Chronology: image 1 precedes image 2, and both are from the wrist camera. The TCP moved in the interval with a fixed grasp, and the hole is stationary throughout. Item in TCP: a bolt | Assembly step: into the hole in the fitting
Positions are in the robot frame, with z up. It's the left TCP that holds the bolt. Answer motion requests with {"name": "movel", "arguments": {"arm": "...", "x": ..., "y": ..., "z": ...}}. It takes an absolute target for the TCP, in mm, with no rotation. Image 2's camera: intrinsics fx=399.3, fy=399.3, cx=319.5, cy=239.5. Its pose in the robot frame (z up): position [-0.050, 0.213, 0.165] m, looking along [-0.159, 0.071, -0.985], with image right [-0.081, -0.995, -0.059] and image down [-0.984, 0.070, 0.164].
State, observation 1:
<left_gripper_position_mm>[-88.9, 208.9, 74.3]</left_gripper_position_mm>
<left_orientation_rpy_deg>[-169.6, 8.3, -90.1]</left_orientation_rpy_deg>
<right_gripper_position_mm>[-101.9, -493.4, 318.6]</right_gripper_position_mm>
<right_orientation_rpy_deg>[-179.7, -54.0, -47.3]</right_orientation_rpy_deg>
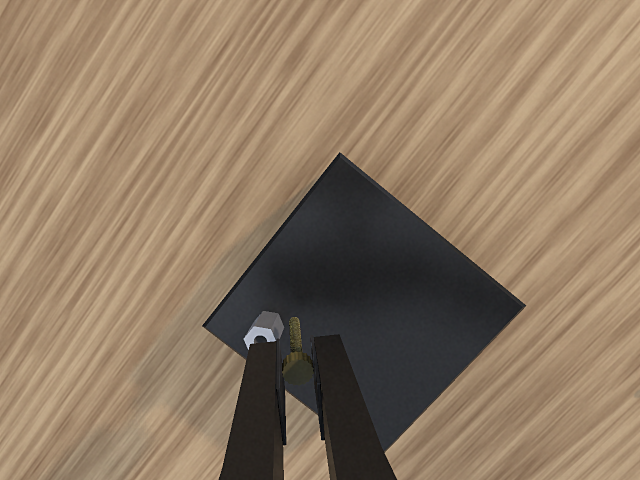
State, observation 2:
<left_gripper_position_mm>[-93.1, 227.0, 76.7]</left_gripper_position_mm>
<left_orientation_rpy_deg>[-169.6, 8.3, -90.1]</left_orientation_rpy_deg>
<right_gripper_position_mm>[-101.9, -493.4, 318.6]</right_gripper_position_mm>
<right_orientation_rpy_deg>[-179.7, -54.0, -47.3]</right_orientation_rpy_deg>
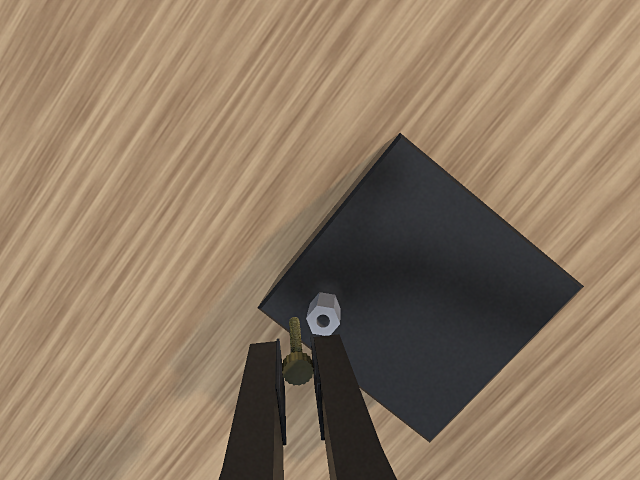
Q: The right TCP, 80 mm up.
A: {"name": "movel", "arguments": {"arm": "right", "x": -101.9, "y": -493.4, "z": 398.6}}
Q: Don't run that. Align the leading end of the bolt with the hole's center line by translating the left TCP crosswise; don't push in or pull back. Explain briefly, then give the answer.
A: Now at [-93.1, 227.0, 76.7]
Move by [-1.5, -7.8, 0.0]
x: -93.1 - 1.5 = -94.6
y: 227.0 - 7.8 = 219.2
z: 76.7 + 0.0 = 76.7
So: {"name": "movel", "arguments": {"arm": "left", "x": -94.6, "y": 219.2, "z": 76.7}}
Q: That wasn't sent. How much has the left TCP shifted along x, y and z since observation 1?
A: [-4.2, 18.1, 2.4]
